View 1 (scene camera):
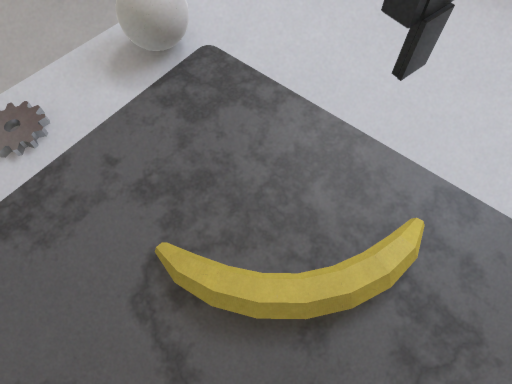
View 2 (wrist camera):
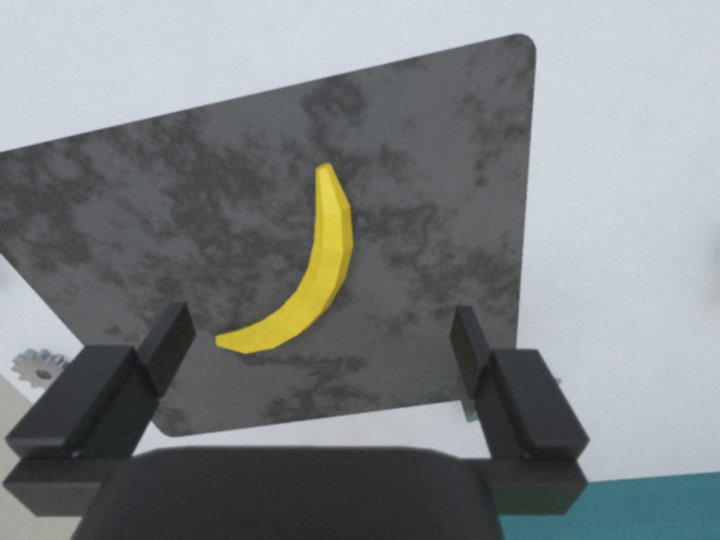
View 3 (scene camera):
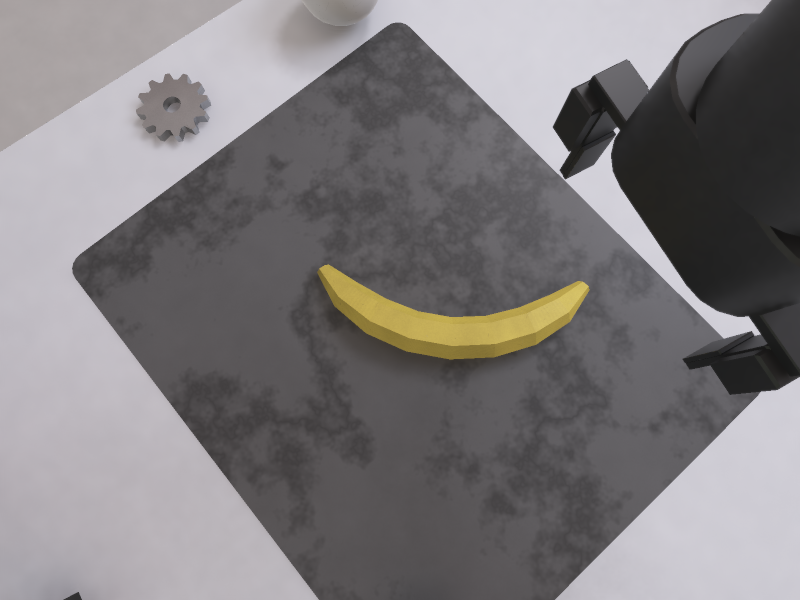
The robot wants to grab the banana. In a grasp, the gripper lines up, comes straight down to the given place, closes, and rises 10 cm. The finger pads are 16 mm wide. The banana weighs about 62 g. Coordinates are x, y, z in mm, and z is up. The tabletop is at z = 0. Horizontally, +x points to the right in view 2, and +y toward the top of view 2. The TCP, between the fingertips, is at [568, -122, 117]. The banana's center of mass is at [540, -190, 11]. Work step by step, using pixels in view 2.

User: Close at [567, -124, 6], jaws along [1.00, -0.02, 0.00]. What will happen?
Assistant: Open fingertips: [259, 202] and [409, 205]
Their height above the table: 6 mm
Way in: clear.
The fingers overlap it by 14 mm from their tips.
Width at the pads: 21 mm
Once gripped, the pads press on it about 5° from head-on.
Weight: about 62 g
Center of mass: [300, 292], 70 mm horizontally from the middle of where it's gripped
The pads can hold that.
Answer: It's held firmly, and lifts cleanly.
